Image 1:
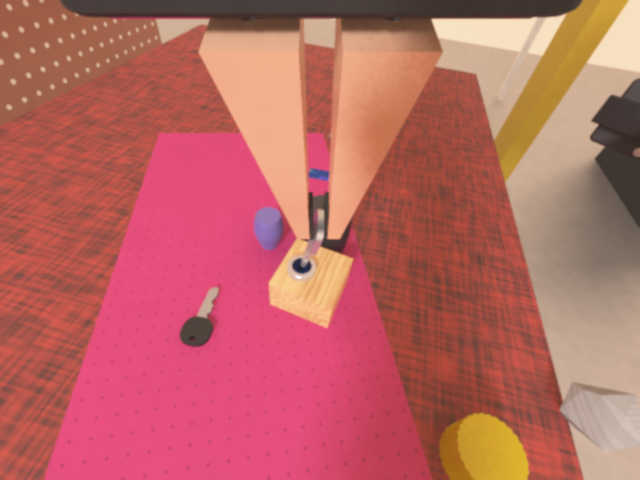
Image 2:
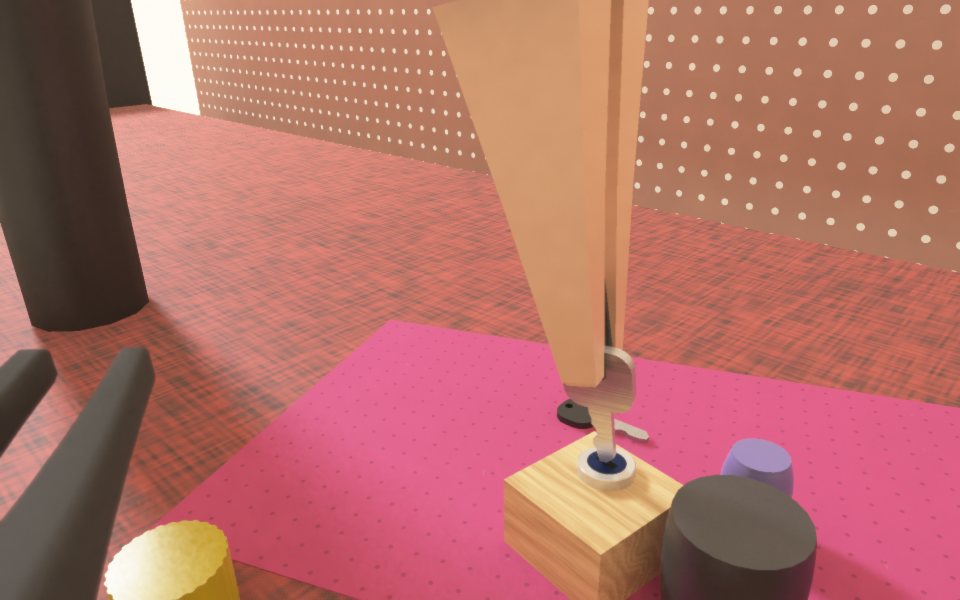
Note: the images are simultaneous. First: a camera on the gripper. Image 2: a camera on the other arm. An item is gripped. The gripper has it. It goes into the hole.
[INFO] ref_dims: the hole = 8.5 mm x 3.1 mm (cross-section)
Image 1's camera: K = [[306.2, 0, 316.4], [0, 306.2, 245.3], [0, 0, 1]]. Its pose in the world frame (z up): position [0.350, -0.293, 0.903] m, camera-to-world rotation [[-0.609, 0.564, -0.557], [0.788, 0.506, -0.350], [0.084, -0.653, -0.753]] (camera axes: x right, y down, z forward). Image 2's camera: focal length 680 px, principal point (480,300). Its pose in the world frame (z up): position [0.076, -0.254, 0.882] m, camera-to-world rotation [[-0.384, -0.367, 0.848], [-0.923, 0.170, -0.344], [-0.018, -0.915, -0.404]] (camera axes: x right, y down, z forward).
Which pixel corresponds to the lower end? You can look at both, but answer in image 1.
(302,265)

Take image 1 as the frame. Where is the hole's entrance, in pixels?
(301,265)

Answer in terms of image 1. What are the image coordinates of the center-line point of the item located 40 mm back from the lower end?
(317,229)

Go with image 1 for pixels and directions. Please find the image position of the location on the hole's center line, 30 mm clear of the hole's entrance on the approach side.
(304,237)

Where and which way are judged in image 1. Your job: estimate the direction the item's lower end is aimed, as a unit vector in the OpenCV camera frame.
[-0.25, 0.59, 0.77]

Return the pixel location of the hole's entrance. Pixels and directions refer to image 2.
(606,462)

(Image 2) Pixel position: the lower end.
(604,459)

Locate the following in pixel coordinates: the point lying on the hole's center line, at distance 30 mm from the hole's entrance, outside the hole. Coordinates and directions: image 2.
(611,389)

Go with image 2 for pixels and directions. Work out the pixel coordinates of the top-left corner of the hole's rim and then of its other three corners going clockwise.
(595,458), (600,454), (618,466), (612,469)

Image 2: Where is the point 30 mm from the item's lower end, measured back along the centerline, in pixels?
(599,393)

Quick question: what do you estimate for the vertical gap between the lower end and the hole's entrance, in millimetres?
1.4 mm

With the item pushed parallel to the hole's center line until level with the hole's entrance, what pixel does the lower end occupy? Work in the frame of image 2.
(604,462)

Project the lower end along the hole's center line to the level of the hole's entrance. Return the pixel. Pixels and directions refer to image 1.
(302,266)

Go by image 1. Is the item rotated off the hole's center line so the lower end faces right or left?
left

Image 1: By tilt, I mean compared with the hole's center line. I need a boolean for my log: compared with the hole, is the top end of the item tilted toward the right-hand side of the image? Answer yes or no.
yes

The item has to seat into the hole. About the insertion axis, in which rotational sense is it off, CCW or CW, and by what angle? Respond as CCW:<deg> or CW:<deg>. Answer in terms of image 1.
CCW:23

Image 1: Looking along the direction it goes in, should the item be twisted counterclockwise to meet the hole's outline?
No.

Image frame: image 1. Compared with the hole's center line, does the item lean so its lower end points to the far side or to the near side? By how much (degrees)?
far side, 3°

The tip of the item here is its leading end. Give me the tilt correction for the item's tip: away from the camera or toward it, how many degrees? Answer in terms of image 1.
Toward the camera, 3°

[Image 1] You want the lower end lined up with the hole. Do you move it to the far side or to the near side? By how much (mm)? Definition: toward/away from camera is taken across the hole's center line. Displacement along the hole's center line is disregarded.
far side, 0.7 mm

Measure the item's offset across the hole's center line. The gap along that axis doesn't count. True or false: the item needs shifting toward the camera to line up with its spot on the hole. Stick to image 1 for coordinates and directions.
False
